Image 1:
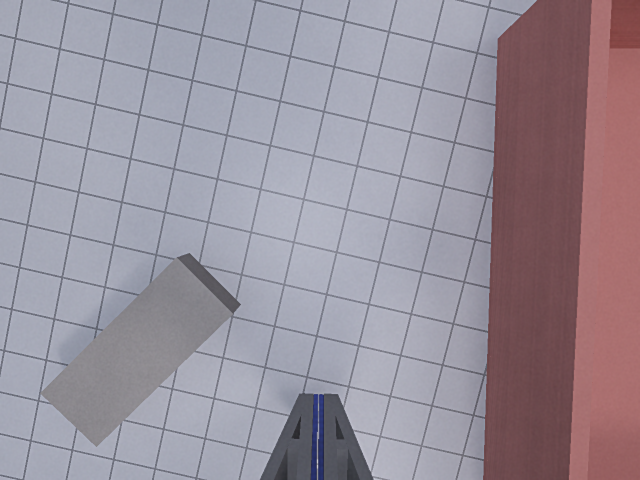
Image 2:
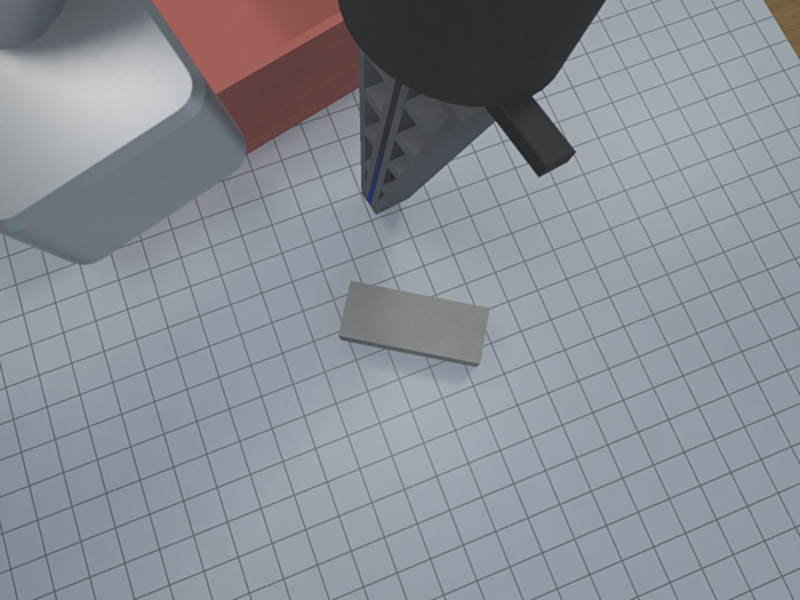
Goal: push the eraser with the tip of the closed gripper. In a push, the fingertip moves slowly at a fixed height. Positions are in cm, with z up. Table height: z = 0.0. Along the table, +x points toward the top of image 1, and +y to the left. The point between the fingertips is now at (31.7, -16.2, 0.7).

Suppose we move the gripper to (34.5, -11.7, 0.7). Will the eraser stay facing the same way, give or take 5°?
No

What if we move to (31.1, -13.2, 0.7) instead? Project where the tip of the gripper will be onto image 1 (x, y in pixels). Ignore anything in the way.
(224, 433)

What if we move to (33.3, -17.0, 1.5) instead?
(345, 377)
